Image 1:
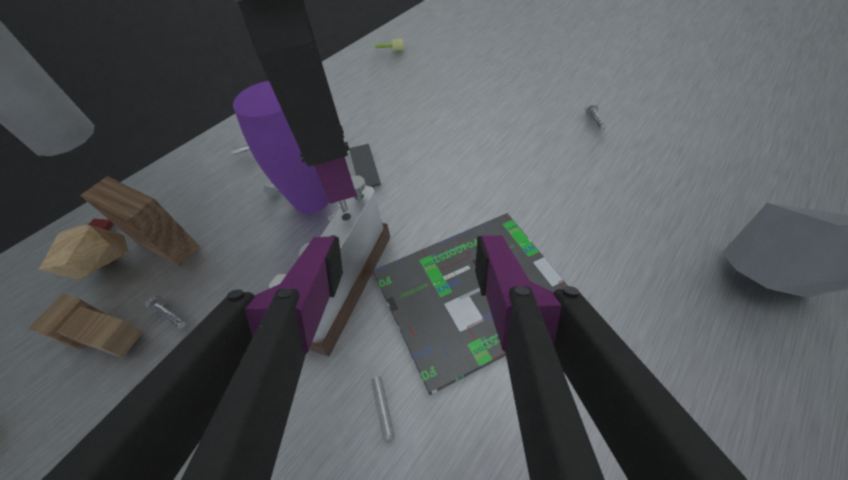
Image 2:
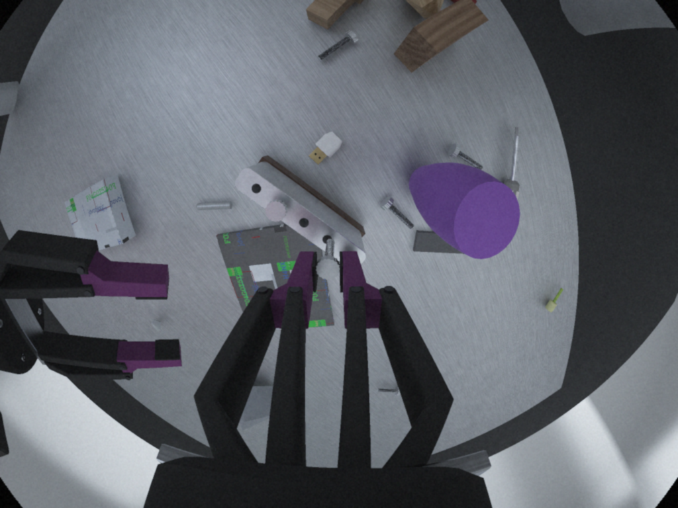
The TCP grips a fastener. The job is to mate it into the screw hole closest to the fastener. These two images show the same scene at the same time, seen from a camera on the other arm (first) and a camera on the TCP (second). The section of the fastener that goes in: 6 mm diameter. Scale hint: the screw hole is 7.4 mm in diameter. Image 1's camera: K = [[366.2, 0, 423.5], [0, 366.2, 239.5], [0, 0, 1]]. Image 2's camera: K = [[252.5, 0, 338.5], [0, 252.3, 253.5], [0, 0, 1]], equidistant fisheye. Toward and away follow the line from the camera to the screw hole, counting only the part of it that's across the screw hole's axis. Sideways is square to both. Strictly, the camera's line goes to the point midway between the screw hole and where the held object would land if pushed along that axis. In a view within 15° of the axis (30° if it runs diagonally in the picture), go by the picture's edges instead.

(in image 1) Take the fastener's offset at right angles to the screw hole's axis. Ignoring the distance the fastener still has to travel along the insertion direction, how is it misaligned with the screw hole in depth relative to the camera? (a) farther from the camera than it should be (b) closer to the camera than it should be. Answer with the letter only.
a
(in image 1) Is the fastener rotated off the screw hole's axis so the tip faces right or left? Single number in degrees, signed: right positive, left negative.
-1
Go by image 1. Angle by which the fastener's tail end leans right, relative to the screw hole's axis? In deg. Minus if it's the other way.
1
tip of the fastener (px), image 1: (344, 209)
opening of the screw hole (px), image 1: (346, 216)
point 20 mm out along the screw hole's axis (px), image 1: (339, 198)
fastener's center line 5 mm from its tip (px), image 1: (342, 205)
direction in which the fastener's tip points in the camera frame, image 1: [0.04, 0.58, 0.81]
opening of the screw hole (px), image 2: (327, 239)
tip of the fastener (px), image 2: (330, 242)
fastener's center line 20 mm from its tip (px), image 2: (329, 254)
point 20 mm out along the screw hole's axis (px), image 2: (326, 251)
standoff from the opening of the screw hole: 5 mm
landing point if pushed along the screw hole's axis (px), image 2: (330, 239)
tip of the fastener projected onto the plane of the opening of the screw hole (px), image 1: (345, 214)
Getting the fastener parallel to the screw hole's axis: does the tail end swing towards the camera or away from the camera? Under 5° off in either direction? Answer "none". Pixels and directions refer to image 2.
none
